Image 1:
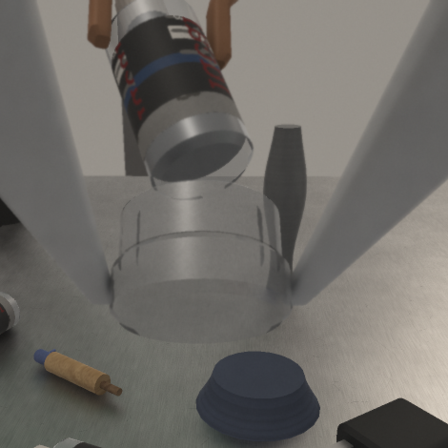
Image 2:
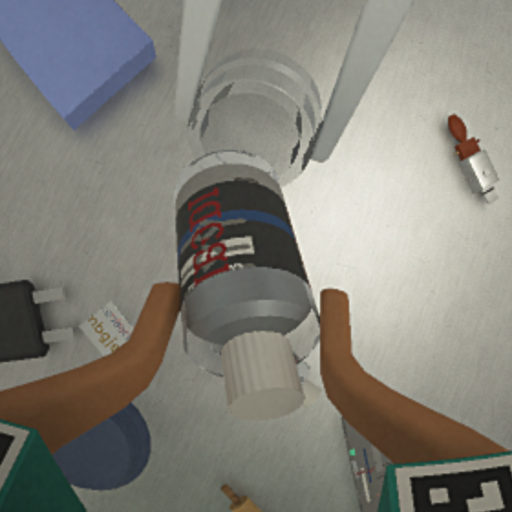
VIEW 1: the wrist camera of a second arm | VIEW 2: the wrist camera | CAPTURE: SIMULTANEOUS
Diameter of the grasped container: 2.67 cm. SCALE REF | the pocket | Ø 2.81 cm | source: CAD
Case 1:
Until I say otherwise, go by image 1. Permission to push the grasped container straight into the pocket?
No. Tilt the grasped container's rear end 18 degrees right, pivoting on its leading end. Shift the grasped container 1 mm left and 6 mm towards the camera. Then slide it straight in.
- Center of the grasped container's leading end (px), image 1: [205, 173]
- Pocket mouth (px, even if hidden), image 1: [199, 220]
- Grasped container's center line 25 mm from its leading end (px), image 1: [174, 96]
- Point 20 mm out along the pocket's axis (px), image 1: [198, 145]
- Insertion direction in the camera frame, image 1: [0.00, 0.93, -0.36]
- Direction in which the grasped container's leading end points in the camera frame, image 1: [0.30, 0.87, -0.38]
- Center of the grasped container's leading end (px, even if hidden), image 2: [226, 187]
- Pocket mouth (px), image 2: [249, 139]
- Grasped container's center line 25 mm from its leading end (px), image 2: [238, 259]
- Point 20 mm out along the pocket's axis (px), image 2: [236, 177]
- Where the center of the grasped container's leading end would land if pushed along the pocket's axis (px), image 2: [237, 156]
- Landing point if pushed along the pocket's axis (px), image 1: [205, 232]
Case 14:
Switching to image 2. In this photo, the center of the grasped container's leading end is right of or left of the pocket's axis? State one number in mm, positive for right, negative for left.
-2
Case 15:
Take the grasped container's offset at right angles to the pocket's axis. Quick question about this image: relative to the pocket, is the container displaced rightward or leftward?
It's displaced leftward.
